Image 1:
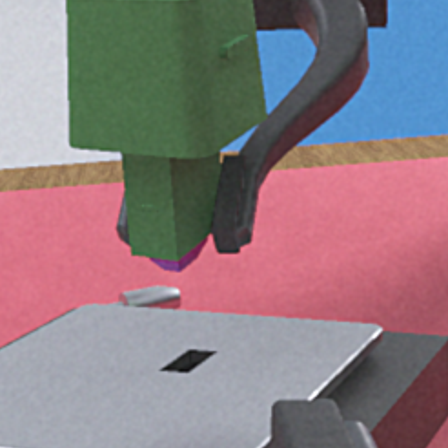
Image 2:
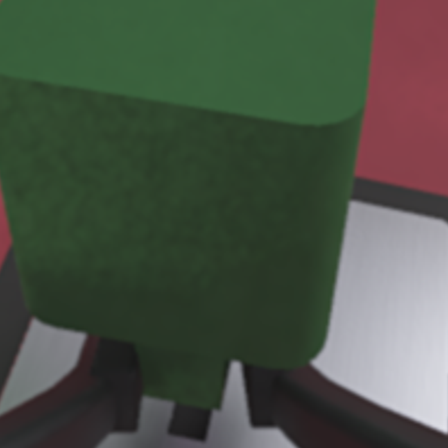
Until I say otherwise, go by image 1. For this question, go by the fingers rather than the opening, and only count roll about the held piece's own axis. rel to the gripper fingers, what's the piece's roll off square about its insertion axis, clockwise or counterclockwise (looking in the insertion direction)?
clockwise
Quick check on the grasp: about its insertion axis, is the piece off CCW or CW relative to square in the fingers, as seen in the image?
CW
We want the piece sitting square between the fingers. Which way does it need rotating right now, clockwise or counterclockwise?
It needs rotating counterclockwise, by 14°.
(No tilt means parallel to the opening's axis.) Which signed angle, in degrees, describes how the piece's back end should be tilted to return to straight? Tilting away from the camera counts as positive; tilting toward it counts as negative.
+8°
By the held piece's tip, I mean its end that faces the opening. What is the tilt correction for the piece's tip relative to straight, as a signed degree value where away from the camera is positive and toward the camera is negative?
-8°
